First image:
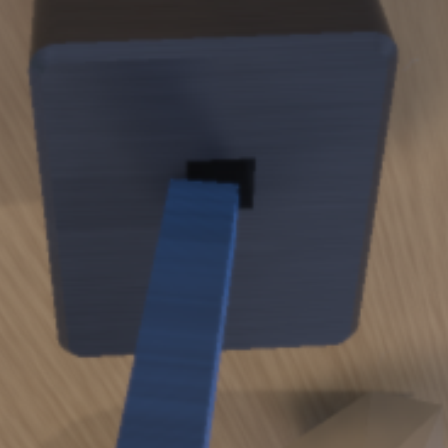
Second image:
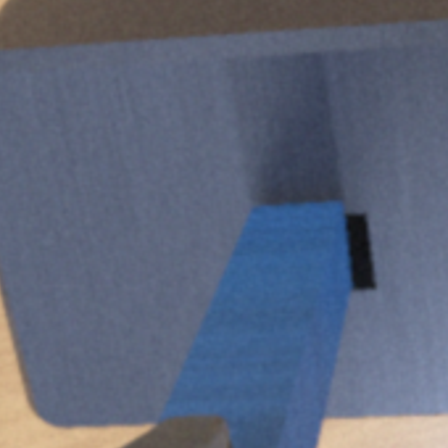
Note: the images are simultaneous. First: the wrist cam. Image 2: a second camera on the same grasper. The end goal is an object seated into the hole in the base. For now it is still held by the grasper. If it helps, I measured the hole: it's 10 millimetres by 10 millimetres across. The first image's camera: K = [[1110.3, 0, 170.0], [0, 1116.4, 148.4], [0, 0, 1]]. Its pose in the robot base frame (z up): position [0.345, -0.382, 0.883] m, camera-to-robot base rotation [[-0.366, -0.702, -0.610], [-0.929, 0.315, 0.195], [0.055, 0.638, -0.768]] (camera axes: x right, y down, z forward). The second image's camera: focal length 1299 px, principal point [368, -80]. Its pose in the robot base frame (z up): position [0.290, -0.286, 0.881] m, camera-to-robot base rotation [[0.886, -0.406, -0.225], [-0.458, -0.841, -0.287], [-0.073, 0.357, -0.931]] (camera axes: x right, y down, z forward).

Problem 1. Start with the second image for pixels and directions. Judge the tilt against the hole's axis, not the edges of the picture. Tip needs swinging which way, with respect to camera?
Toward the camera.
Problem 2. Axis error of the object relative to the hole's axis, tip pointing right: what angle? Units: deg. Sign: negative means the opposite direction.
2.5
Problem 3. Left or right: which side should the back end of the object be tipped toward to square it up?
Right
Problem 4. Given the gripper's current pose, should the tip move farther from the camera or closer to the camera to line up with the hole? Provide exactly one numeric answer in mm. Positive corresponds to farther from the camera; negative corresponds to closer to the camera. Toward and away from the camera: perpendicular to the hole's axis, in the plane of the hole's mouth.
1.8
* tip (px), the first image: [203, 206]
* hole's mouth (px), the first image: [220, 185]
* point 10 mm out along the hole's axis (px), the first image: [226, 233]
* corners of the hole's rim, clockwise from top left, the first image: [186, 160], [255, 157], [253, 209], [186, 212]
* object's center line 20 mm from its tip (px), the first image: [187, 307]
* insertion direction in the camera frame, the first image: [-0.06, -0.64, 0.77]
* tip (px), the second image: [302, 246]
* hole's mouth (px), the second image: [326, 254]
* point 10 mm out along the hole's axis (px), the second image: [316, 312]
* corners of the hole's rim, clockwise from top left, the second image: [275, 217], [367, 212], [377, 290], [287, 294]
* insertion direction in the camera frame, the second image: [0.07, -0.36, 0.93]
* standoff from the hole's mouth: 2.0 mm
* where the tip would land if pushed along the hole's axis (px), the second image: [304, 235]
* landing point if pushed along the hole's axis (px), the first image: [202, 197]
